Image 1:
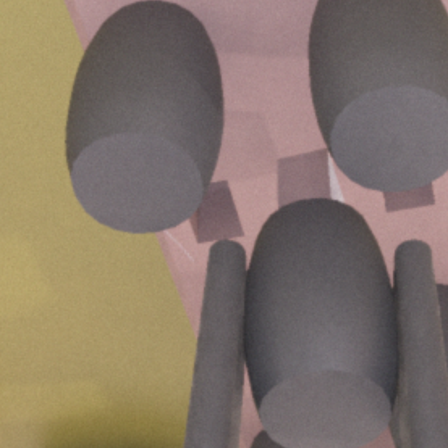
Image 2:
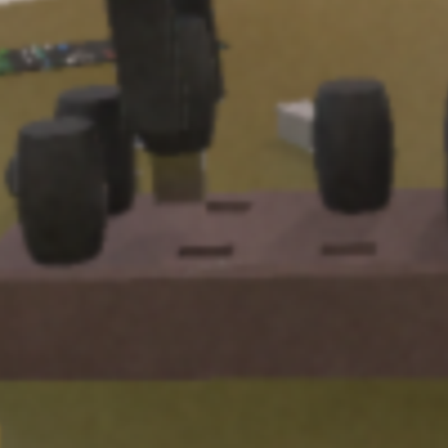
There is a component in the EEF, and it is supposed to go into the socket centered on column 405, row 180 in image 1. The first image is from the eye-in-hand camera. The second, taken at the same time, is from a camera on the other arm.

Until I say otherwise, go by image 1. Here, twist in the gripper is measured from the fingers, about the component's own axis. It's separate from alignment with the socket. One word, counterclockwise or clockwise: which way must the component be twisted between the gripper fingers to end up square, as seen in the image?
clockwise
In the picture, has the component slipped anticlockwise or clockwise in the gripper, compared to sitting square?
anticlockwise
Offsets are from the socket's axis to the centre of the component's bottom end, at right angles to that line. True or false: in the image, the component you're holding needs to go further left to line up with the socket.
False
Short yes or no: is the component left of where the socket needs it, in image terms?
Yes
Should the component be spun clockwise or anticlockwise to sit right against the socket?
clockwise
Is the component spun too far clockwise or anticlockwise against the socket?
anticlockwise
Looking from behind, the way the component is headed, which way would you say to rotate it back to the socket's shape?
Clockwise.
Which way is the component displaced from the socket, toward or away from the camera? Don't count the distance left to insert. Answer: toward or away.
toward
